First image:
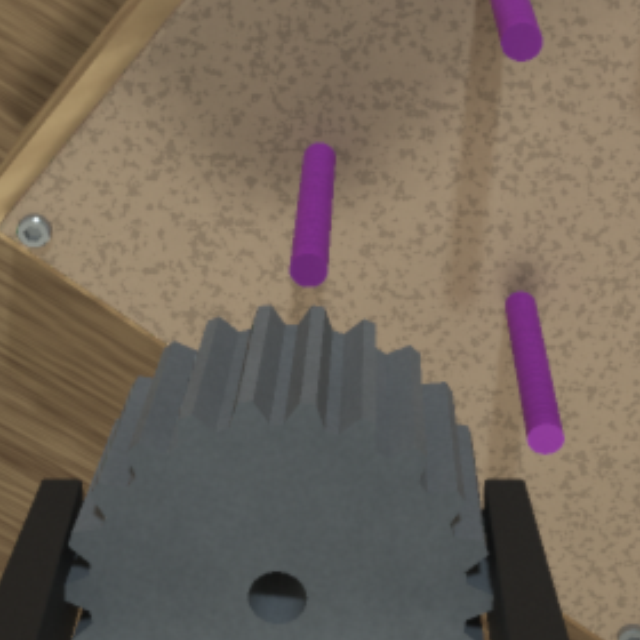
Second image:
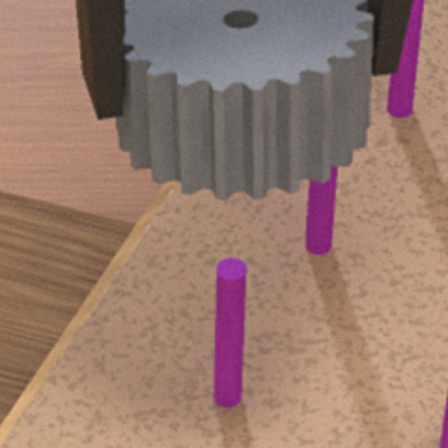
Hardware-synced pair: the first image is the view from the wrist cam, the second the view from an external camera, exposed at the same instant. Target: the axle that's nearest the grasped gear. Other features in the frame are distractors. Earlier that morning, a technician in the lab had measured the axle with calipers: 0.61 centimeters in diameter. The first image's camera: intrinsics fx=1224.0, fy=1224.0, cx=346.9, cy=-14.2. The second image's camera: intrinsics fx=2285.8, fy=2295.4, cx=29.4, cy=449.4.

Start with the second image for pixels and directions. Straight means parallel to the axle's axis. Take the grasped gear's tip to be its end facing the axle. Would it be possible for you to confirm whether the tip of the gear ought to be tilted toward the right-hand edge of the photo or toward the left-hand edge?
It ought to be tilted toward the left-hand edge.

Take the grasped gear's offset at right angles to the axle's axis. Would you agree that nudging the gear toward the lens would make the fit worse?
Yes

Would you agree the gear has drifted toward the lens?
Yes

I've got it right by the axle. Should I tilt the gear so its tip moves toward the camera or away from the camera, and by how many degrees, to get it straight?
Tip away from the camera, 8°

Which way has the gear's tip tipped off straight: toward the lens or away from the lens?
Toward the lens, by 8°.

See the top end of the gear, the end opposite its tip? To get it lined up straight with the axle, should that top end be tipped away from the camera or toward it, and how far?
Toward the camera, 8 degrees.

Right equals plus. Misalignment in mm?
1.2 mm
